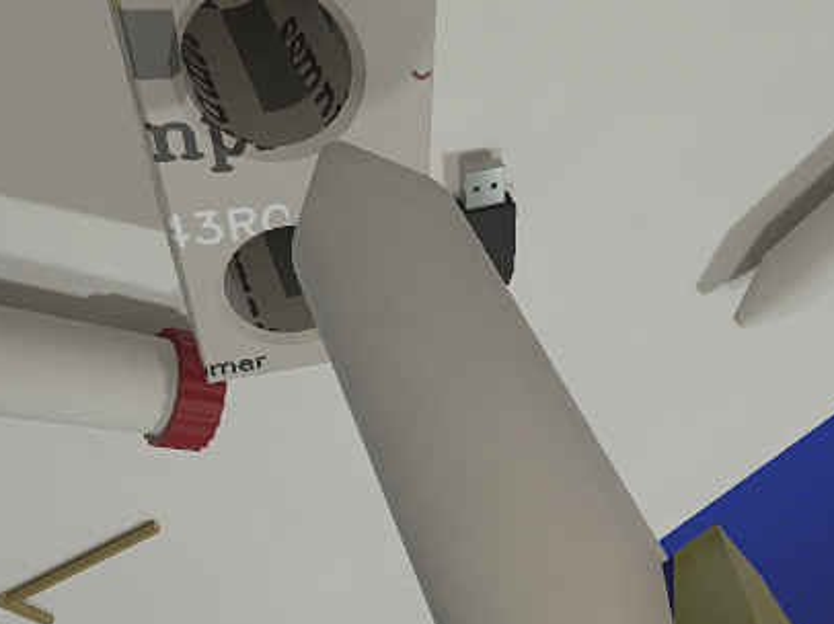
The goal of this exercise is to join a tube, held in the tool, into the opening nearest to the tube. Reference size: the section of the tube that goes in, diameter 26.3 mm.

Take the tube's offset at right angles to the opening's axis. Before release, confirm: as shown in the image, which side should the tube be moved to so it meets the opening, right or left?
Left
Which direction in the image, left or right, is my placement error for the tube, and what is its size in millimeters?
Right, 3.7 mm
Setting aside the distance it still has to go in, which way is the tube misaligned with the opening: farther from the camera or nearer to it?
Farther
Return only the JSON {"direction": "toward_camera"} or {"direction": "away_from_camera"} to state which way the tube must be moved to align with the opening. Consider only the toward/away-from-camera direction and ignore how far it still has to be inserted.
{"direction": "toward_camera"}
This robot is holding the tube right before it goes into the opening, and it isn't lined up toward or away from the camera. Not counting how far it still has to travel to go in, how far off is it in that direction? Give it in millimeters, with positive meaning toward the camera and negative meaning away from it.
-8.0 mm
